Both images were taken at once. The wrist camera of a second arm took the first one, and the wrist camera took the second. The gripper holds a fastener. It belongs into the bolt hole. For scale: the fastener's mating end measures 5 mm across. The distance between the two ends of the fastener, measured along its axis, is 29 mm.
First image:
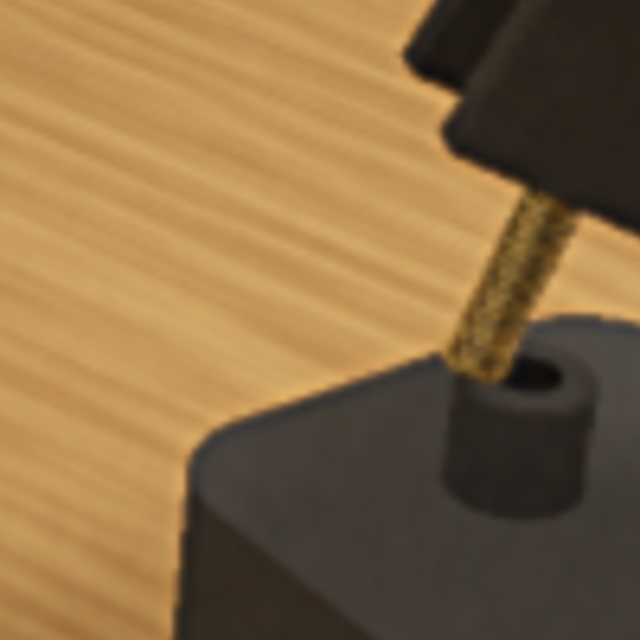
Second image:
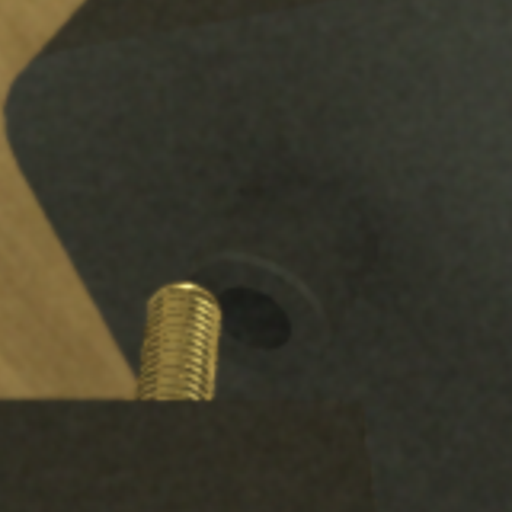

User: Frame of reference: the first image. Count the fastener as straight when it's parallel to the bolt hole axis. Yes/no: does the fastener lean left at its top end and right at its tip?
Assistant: no

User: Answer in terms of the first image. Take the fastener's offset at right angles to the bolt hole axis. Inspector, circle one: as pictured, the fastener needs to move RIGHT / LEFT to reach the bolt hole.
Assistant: Right

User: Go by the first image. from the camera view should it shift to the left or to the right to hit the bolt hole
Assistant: to the right

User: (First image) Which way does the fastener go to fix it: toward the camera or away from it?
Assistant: Away from the camera, 1.6 mm.

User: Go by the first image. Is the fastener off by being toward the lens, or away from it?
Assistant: Toward the lens, 1.6 mm.

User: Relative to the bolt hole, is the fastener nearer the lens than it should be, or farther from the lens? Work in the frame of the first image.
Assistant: Nearer

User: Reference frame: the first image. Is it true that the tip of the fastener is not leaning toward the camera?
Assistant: No

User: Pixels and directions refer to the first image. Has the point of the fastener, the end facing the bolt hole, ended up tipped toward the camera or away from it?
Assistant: Toward the camera
